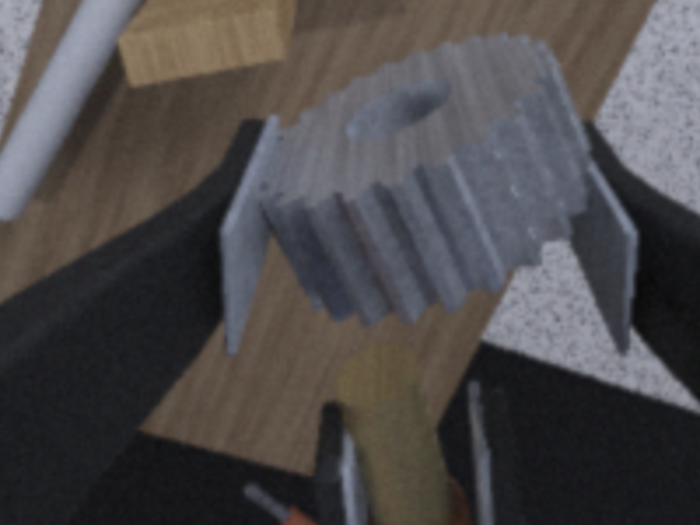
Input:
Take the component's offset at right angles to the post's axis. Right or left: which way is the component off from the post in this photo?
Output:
It's off to the right.
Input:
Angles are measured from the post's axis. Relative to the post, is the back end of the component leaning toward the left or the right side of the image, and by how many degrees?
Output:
Toward the left side, 9 degrees
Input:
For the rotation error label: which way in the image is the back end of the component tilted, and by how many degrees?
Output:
Left, 9°
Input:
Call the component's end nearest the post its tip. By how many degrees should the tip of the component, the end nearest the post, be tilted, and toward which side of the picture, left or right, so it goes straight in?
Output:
9° to the left
